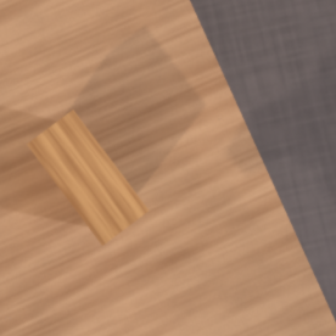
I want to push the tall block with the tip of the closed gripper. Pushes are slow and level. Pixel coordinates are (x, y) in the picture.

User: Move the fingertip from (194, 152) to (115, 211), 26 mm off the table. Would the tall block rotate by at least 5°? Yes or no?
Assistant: Yes

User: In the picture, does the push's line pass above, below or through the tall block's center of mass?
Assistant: Below it
